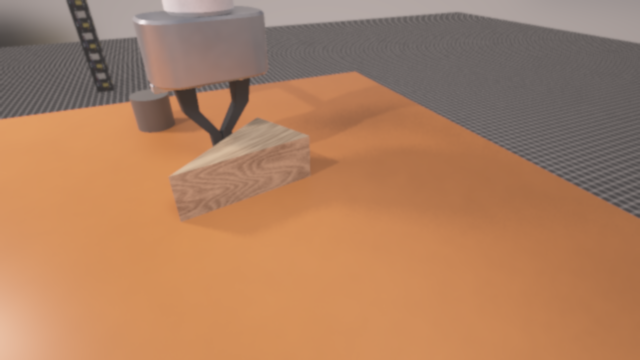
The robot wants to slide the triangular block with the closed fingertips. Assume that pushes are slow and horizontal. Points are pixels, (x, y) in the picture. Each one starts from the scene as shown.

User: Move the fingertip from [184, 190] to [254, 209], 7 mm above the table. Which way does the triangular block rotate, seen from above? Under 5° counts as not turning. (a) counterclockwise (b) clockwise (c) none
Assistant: a

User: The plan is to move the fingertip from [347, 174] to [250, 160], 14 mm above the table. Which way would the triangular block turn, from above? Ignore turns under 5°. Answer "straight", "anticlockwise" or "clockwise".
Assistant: anticlockwise

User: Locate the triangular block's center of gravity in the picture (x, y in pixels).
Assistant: [252, 161]

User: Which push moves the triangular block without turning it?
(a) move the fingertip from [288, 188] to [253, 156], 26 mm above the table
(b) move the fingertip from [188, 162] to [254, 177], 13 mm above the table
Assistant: (a)

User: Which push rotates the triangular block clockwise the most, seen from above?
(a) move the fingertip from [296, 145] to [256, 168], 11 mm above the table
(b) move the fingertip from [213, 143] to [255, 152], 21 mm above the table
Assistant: (b)

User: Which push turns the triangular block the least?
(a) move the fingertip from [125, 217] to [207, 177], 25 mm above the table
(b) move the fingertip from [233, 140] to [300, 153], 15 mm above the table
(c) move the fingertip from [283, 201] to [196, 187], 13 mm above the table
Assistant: (a)
